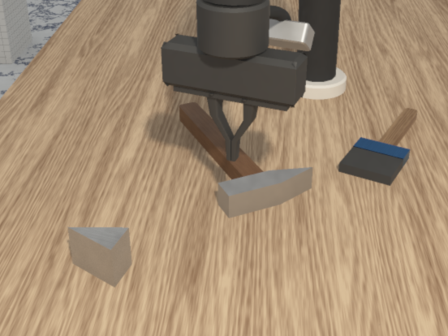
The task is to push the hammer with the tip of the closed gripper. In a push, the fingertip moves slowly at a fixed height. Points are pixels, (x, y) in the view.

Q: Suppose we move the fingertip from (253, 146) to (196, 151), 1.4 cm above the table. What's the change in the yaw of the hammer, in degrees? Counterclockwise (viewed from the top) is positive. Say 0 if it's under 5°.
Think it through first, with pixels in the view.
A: In the view, it goes mostly left.
The center of mass is at (254, 185).
The push's line passes above the center of mass.
Pushing left, above the center of mass, turns it counterclockwise.
Answer: 27
